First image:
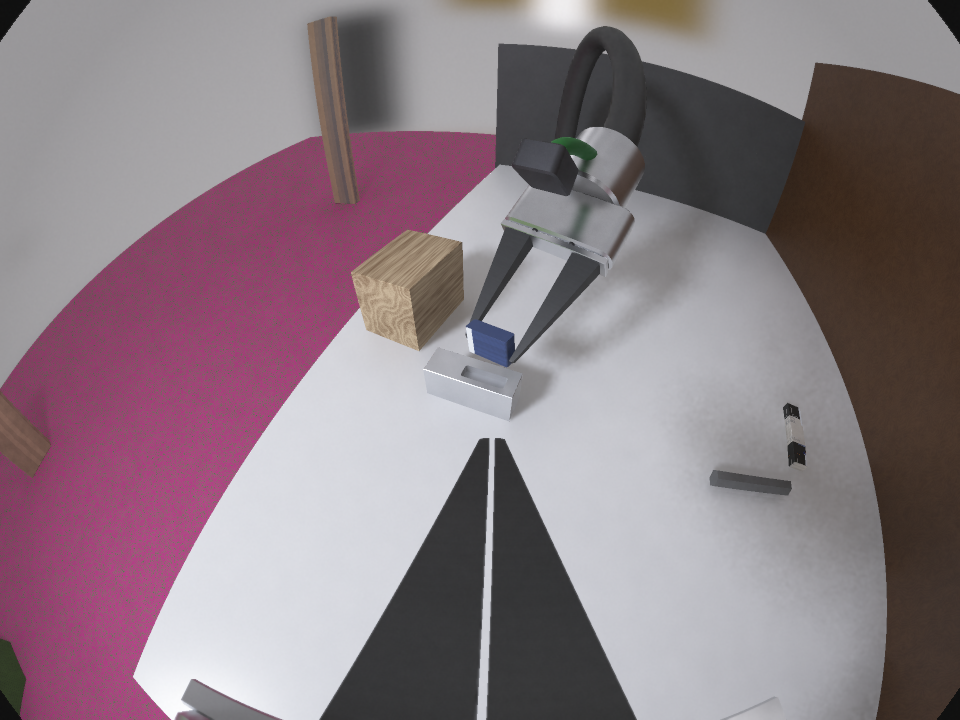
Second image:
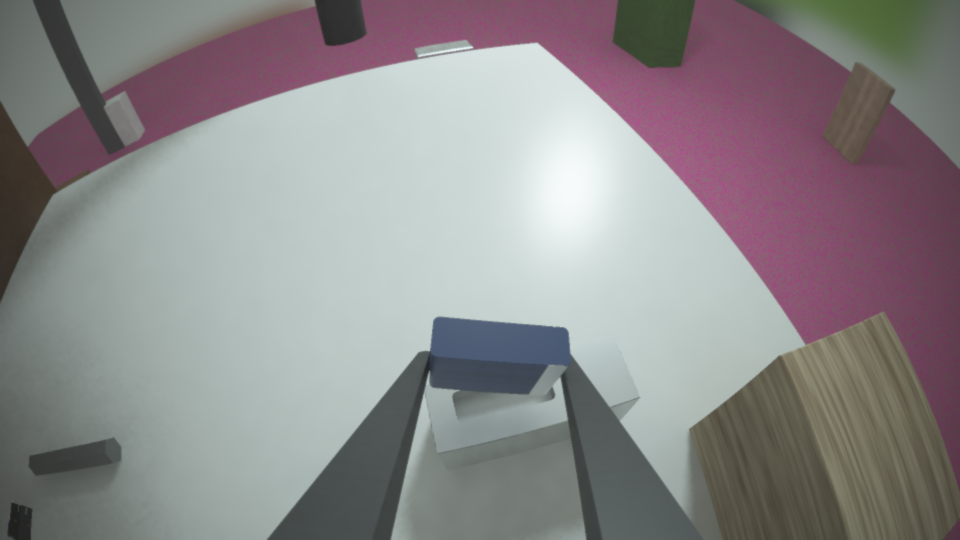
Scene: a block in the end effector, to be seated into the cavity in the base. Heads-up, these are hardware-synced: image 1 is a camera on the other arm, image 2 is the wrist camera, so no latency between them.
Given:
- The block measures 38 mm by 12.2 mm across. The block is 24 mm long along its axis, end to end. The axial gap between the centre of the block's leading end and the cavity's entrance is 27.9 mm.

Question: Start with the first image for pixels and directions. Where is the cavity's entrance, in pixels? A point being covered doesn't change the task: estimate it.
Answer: (484, 376)
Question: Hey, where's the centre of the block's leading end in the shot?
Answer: (491, 354)
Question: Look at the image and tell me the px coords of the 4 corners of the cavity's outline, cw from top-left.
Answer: (466, 364), (508, 378), (502, 389), (459, 375)
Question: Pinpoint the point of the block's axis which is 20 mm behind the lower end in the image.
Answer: (489, 334)
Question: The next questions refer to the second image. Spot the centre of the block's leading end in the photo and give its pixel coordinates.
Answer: (489, 374)
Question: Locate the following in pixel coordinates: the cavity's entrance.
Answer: (503, 396)
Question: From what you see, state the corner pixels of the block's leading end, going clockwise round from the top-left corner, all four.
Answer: (431, 352), (546, 361), (548, 395), (428, 387)
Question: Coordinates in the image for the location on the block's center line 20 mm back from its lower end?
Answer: (499, 348)
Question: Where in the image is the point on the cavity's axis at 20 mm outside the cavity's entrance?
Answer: (504, 376)
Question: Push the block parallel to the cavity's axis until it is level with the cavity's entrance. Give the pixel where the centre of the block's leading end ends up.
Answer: (490, 403)
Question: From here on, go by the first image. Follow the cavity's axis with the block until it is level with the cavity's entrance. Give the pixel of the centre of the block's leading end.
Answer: (490, 377)
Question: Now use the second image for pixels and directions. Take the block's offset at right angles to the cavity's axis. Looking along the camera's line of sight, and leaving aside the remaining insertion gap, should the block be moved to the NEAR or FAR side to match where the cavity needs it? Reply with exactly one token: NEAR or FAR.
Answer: FAR
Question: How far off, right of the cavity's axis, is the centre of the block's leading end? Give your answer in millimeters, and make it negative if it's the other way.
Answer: -5.0
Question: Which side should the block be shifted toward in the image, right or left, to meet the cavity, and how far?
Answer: Right, 5.0 mm
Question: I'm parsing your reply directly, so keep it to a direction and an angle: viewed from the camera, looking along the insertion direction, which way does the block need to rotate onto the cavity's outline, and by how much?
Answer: counterclockwise 16°
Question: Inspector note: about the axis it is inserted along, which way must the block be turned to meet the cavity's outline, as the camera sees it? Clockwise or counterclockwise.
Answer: counterclockwise
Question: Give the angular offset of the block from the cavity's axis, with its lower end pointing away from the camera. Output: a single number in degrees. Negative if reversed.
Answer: 1
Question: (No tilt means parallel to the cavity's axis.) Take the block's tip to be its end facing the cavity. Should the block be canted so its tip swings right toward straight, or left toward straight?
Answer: Right
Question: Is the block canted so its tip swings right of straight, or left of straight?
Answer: Left
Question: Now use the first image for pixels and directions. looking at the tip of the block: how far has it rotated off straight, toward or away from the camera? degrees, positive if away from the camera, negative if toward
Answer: -6°
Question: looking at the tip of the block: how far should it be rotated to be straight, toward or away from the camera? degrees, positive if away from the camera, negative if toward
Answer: +6°
